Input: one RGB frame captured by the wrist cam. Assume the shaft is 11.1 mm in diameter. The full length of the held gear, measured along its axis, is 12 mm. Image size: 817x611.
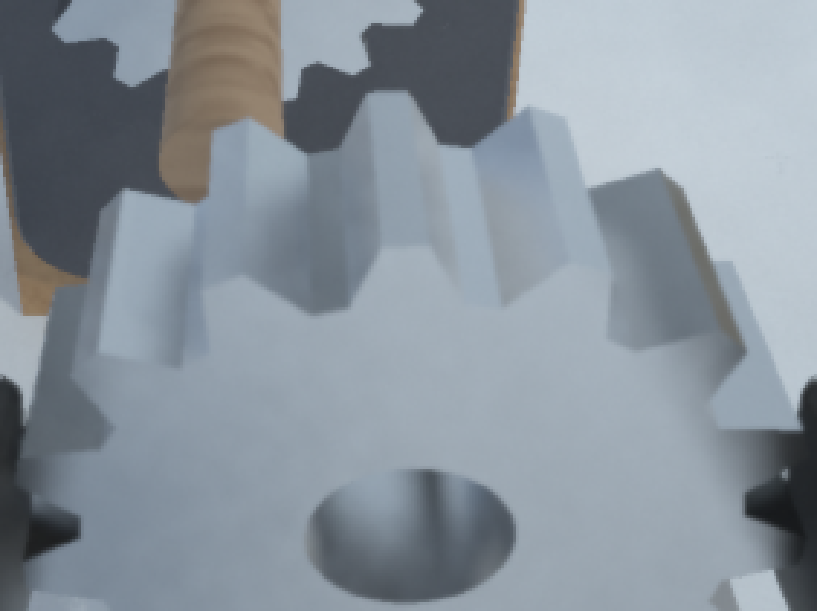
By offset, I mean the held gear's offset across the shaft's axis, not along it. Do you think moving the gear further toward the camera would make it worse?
Yes
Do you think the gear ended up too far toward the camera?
Yes
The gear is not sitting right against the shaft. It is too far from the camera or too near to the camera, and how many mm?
Too near to the camera, by 3.4 mm.
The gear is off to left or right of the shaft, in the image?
Right
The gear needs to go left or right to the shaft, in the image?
Left
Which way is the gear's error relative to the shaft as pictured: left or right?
Right
